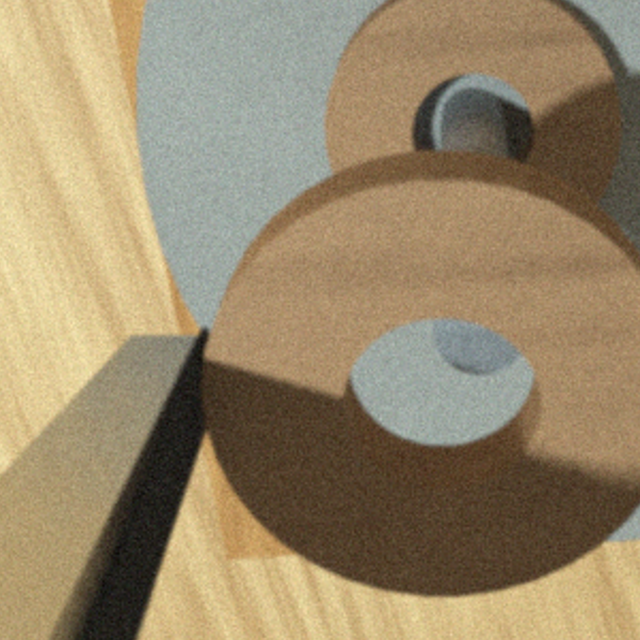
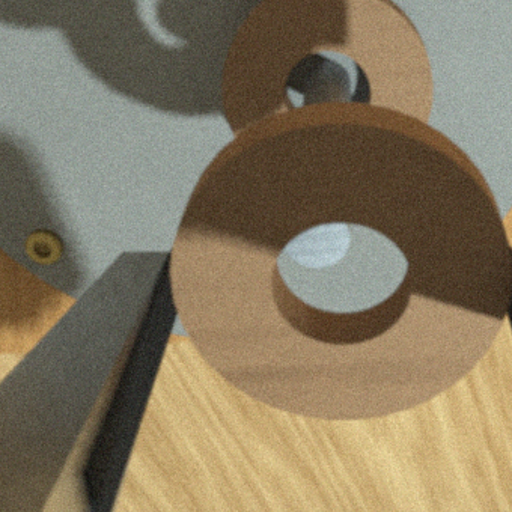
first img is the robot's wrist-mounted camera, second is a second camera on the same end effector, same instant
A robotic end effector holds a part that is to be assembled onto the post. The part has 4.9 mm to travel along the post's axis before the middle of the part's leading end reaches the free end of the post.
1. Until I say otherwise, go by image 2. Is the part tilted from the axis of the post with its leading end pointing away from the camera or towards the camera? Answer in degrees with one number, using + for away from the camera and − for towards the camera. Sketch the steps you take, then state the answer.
Leading end at [342, 256]
10 mm back along its center line: [341, 304]
If it were straight, that would be at [341, 304]
The difference has a component of 0.3 px away from the camera
At about 8.67 px/mm, that's 0.3 / 8.67 = 0.0 mm
Its tail end leans asin(0.0 / 10) = 0° that way
Answer: 0
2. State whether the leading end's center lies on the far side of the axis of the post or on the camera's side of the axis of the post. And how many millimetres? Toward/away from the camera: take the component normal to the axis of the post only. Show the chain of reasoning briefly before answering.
Image 2: leading end at [342, 256], post at [316, 238]
Image 1: leading end at [442, 366], post at [480, 333]
Let g be the gap along the axis, d the offset away from image 2's camera, and s the offset to the right in image 2
s ≈ 3.0 mm
In image 2 it looks 1.7 mm out along the axis: 0.46 g + 0.89 d - 0.03 s = 1.7
In image 1 it looks 2.4 mm out along the axis: 0.45 g - 0.89 d - 0.09 s = 2.4
Solving: g = 4.9 mm, d = -0.5 mm
Answer: camera's side, 0.5 mm
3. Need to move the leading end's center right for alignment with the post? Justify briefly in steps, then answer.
Leading end at [342, 256], post at [316, 238]
Gap along the axis ≈ 4.9 mm
Pushed straight on, it lands at [343, 235]
Its miss has a component of 26.5 px right
Scale that way ≈ 8.82 px/mm
Offset = 26.5 / 8.82 = 3.0 mm
Answer: no
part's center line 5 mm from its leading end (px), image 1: [442, 397]
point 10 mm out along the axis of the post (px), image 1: [482, 394]
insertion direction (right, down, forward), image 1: [0.00, -0.48, 0.87]
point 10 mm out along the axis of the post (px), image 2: [312, 282]
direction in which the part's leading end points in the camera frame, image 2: [0.01, -0.51, 0.86]
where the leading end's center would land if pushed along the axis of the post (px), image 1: [443, 337]
